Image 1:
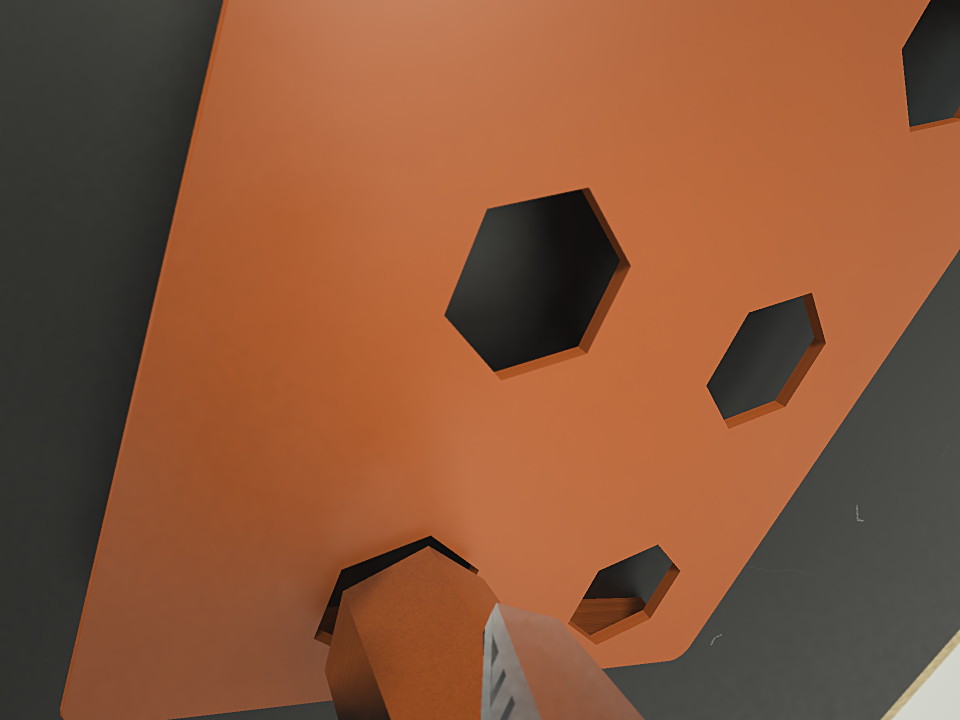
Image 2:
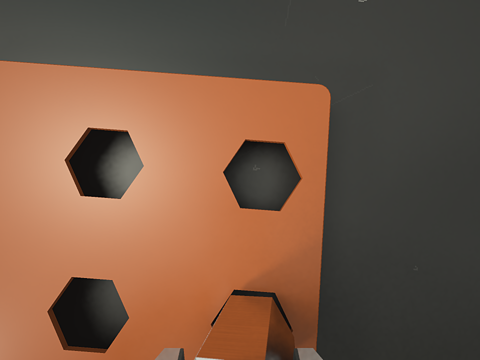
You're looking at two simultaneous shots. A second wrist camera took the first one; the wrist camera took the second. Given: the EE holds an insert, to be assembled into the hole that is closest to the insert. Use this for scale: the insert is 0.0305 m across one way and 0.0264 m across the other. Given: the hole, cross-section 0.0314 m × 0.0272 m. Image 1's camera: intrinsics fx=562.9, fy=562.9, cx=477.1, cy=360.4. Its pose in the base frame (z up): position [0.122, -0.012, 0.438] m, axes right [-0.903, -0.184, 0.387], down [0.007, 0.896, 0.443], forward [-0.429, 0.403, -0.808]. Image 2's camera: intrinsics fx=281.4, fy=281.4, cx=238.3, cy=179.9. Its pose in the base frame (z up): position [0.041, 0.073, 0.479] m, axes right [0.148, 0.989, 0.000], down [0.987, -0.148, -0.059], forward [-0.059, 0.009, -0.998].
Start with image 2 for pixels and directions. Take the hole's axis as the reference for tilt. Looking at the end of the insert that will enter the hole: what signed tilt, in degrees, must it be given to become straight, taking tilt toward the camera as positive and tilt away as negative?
2°
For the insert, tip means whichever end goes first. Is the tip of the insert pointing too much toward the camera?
No
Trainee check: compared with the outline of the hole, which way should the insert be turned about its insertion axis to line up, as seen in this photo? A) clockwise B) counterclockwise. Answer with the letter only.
A
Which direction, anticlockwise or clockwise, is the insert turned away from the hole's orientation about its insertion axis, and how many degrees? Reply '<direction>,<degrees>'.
anticlockwise,4
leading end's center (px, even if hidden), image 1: (406, 618)
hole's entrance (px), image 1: (400, 603)
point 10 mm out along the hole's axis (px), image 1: (416, 650)
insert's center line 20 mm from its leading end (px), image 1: (452, 712)
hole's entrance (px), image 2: (251, 327)
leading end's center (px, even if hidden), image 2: (251, 332)
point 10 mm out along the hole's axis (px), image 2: (253, 341)
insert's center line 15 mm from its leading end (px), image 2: (246, 354)
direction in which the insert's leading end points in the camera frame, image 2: [0.16, 0.07, 0.99]
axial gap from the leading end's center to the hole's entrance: 3.6 mm
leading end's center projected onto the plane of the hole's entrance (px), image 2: (251, 327)
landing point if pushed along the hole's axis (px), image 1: (400, 601)
